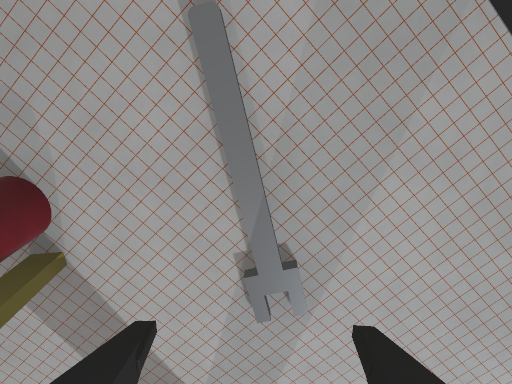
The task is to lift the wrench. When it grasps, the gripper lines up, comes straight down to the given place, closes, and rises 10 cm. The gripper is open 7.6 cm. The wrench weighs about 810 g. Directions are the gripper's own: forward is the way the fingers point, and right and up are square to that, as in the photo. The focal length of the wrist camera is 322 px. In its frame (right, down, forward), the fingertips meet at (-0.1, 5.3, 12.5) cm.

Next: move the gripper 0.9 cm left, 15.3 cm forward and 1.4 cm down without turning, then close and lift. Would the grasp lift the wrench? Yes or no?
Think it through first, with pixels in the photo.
Open fingertips: (201, 209) and (290, 211)
Their height above the table: 2.0 cm
Way in: clear.
Between the pads: nothing. They close 0.6 cm short of it.
Answer: No
